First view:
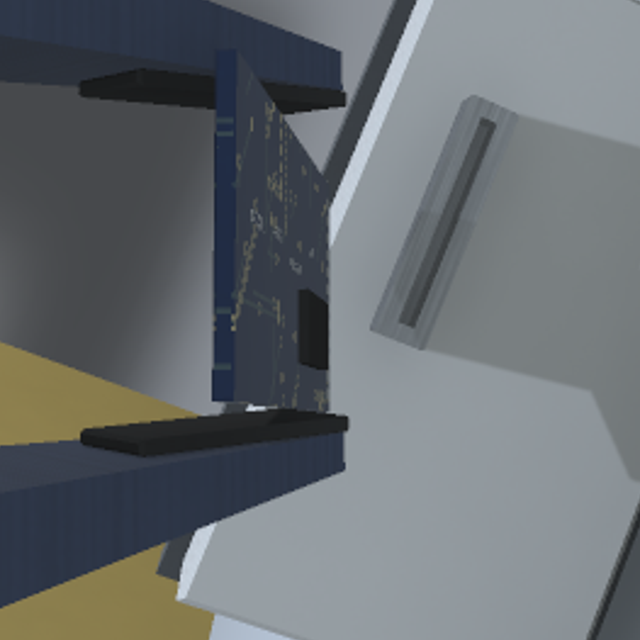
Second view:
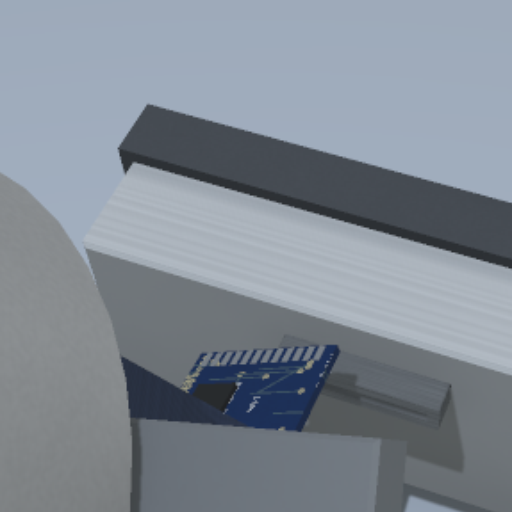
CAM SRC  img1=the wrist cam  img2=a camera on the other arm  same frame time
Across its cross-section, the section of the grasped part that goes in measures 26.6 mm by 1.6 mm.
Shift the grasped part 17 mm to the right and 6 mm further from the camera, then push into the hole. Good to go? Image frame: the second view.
Not yet. Swing the grasped part's rear end 13.5 deg further from the camera, pivoting on its tip. Turn it 22.6 deg clockwise, as seen from its rear end. Then make that move, and slide it straight in.
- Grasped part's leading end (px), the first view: [323, 297]
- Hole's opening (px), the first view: [448, 221]
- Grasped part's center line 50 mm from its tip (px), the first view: [240, 234]
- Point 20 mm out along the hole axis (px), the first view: [477, 217]
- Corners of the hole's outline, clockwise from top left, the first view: [481, 116], [497, 123], [414, 328], [397, 321]
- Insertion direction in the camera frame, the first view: [-0.25, 0.00, 0.97]
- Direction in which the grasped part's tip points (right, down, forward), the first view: [-0.05, 0.14, 0.99]
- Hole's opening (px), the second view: [354, 395]
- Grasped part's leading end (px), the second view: [269, 351]
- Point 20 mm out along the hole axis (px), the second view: [312, 488]
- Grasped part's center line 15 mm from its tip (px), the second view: [237, 410]
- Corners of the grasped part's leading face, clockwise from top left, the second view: [201, 352], [337, 343], [340, 351], [205, 359]
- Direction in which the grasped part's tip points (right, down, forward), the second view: [0.28, -0.65, 0.71]
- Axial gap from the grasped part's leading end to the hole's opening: 3 mm
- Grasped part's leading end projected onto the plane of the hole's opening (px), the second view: [276, 338]
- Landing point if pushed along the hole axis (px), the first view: [321, 297]
